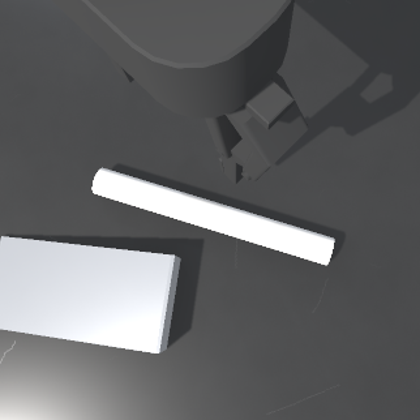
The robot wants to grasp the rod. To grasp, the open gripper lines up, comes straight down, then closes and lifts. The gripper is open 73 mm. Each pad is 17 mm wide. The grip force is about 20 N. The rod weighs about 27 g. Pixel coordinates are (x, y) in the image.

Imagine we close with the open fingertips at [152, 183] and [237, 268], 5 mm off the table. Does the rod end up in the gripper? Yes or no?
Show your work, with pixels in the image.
Way in: a finger hits the rod at [138, 188].
Answer: No
